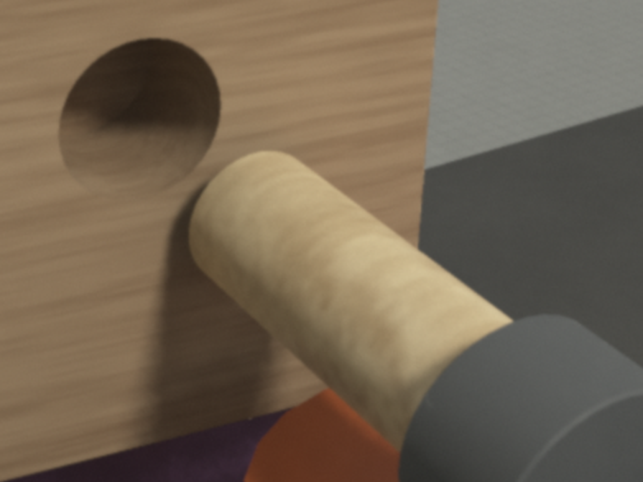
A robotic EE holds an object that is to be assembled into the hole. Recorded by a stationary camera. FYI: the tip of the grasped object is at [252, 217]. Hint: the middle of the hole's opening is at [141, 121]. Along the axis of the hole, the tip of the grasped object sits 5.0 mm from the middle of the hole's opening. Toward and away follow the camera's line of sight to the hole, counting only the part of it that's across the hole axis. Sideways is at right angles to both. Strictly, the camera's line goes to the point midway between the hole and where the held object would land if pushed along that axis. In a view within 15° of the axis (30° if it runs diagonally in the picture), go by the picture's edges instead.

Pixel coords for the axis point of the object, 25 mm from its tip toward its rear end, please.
[332, 284]
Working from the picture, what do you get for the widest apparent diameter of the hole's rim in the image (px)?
177
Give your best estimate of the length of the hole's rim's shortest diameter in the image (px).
146
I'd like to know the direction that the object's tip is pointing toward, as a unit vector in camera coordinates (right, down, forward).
[-0.44, -0.42, 0.79]
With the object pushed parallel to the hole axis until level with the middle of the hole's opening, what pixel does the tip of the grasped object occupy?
[239, 205]
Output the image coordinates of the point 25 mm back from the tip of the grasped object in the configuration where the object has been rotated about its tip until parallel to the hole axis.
[320, 282]
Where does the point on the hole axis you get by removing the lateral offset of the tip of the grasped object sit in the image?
[152, 132]
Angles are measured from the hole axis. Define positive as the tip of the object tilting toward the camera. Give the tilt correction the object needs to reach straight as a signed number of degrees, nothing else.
-5.0
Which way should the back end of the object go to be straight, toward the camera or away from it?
Toward the camera, by 5.0°.
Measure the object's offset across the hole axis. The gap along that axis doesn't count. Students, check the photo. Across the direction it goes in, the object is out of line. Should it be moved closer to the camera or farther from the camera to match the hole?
Closer
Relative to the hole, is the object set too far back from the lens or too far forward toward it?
Too far back from the lens, 28.3 mm.
